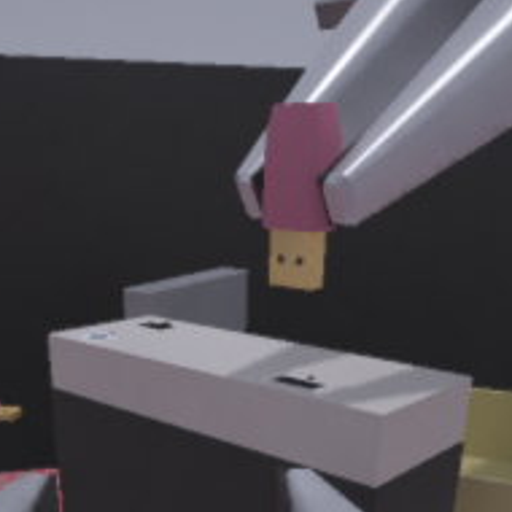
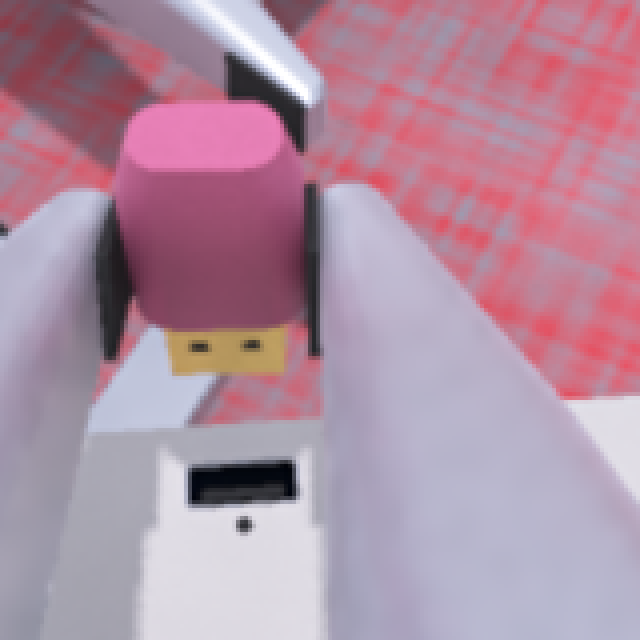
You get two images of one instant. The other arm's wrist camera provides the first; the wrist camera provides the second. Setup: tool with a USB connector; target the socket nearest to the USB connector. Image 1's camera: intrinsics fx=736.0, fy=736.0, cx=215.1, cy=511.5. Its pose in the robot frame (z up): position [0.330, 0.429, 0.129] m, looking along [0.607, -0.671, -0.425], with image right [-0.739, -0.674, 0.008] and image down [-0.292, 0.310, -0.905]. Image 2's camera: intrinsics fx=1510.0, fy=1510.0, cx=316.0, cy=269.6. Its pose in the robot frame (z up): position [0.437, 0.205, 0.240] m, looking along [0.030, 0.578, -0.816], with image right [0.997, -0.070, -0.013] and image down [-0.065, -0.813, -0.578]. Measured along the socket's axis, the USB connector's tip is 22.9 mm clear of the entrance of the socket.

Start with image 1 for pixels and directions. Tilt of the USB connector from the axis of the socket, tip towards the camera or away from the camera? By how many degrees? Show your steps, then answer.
If it were straight, the USB connector would be seen about 82° from end-on
It's seen about 82° from end-on
Its tail end leans 82 - 82 = 0°
=> 0°
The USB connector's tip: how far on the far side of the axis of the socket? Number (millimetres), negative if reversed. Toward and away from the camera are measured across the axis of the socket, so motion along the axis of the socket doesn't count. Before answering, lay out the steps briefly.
Image 1: tip at (295, 285), socket at (297, 382)
Image 2: tip at (229, 357), socket at (242, 483)
Let g be the gap along the axis, d the offset away from image 1's camera, and s the offset to the right in image 1
s ≈ -1.8 mm
In image 1 it looks 21.4 mm out along the axis: 0.97 g + 0.26 d = 21.4
In image 2 it looks 13.3 mm out along the axis: 0.46 g - 0.75 d - 0.48 s = 13.3
Solving: g = 22.8 mm, d = -2.6 mm
=> -2.6
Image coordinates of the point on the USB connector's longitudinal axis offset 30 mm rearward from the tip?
(302, 136)
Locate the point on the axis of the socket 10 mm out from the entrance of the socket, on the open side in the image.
(299, 341)
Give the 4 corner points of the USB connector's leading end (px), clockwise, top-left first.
(268, 283), (281, 282), (322, 287), (309, 289)
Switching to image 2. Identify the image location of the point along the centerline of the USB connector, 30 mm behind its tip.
(208, 178)
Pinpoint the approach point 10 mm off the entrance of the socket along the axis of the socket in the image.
(237, 442)
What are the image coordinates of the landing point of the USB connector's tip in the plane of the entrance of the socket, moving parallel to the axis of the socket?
(240, 460)
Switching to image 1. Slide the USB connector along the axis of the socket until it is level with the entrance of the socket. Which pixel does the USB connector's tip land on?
(289, 385)
